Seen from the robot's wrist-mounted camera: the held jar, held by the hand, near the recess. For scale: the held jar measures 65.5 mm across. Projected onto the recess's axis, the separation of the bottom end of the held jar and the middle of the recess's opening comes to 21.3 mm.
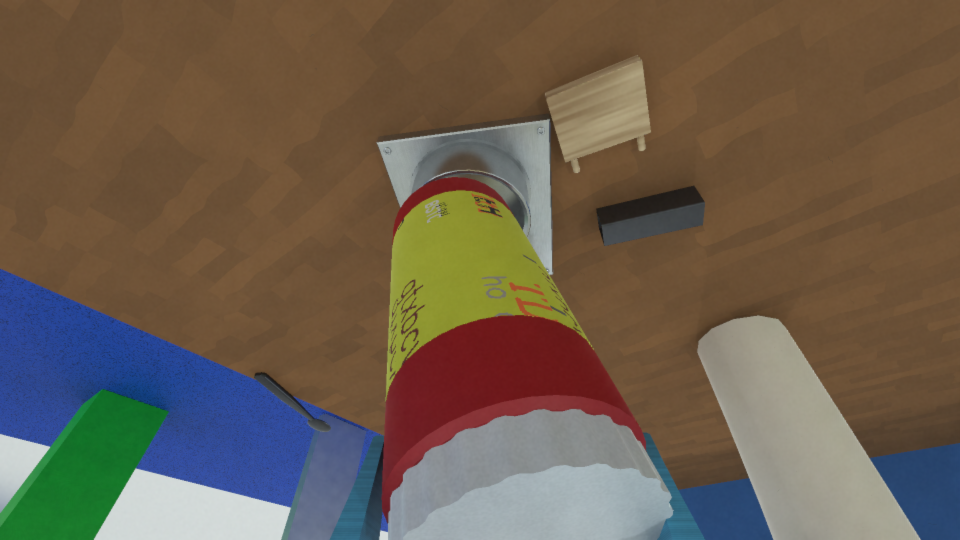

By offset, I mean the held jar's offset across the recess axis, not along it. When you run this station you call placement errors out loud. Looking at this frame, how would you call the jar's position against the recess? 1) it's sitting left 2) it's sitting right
1
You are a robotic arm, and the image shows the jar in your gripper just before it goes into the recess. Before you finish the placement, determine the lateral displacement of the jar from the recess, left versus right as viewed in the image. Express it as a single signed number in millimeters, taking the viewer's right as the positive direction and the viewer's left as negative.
-8 mm
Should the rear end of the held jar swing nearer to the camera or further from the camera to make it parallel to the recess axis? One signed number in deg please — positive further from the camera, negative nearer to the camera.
+15
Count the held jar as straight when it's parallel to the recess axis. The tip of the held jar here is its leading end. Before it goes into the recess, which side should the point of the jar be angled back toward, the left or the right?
It should be angled back toward the right.
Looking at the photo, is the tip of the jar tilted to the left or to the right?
To the left.
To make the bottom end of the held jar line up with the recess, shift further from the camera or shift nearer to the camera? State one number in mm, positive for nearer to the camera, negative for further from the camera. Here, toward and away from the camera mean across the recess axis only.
-10
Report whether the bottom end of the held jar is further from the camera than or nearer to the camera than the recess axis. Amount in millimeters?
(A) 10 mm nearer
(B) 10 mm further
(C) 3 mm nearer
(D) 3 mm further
A
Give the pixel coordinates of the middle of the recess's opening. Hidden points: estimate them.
x=468, y=224
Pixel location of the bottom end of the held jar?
x=454, y=234
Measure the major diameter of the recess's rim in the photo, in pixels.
112
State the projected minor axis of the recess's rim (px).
87
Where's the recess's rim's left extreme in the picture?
x=412, y=220
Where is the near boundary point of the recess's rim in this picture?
x=473, y=176
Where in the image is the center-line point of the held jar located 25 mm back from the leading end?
x=460, y=256
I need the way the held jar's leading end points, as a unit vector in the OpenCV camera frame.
[-0.17, -0.52, 0.84]
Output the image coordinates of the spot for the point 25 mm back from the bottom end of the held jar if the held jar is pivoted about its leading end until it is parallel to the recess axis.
x=451, y=266
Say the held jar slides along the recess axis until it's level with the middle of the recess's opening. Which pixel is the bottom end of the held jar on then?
x=456, y=210
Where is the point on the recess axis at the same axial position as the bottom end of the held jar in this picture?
x=467, y=248
